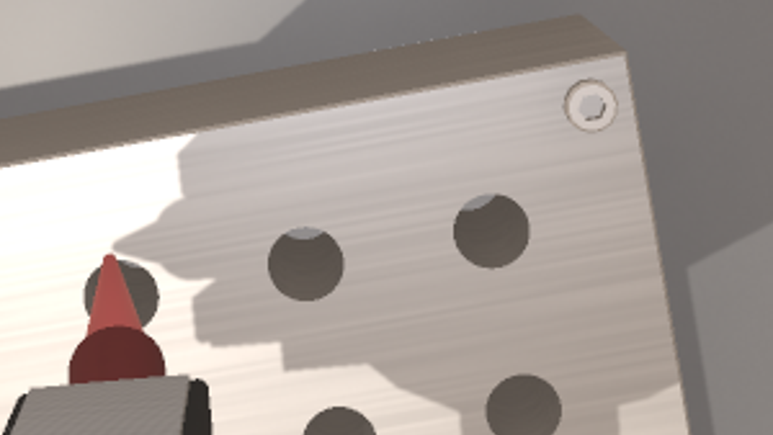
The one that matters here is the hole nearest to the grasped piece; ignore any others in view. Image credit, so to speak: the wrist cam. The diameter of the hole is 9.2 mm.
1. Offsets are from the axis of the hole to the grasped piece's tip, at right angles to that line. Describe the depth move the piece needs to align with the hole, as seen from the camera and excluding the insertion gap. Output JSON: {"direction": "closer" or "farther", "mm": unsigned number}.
{"direction": "farther", "mm": 5.1}

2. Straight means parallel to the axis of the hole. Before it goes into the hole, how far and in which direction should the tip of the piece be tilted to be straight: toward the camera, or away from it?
4° away from the camera

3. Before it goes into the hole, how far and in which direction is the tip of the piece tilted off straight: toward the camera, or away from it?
4° toward the camera

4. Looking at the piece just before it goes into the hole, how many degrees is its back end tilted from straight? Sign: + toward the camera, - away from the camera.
-4°

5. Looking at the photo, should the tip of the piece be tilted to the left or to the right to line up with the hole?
To the right.

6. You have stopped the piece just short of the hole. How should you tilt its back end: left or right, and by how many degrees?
Left, 10°

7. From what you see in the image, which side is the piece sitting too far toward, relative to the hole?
The left

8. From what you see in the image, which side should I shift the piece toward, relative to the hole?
The right

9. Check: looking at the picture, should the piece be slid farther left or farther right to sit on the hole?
Farther right
